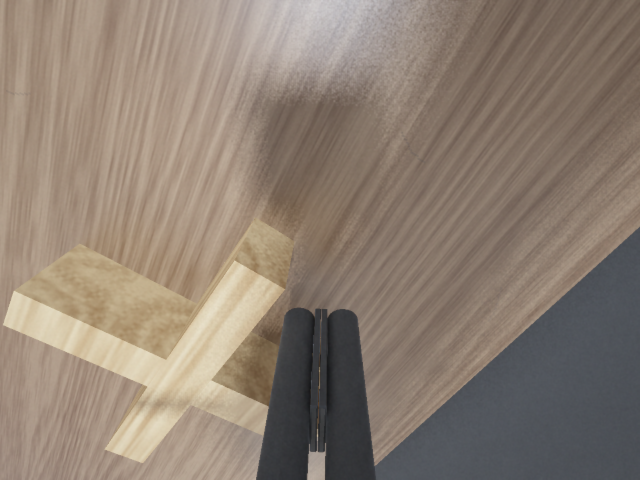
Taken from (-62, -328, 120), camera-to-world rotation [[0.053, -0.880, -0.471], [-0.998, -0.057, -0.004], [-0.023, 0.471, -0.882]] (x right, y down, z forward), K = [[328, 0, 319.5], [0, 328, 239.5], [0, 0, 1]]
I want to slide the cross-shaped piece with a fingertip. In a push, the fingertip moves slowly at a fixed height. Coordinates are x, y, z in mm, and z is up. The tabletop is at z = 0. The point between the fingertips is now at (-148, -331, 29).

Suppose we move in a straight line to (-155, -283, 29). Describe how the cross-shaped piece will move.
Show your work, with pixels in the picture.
The push goes from (320, 329) to (192, 336).
In the picture, it goes mostly left.
The center of mass is at (194, 351). Projected to the push's height, it's at (183, 374).
The push's line passes above the center of mass.
Pushing left, above the center of mass, turns it counterclockwise.
Answer: It slides, and turns counterclockwise by about 25° (seen from above).
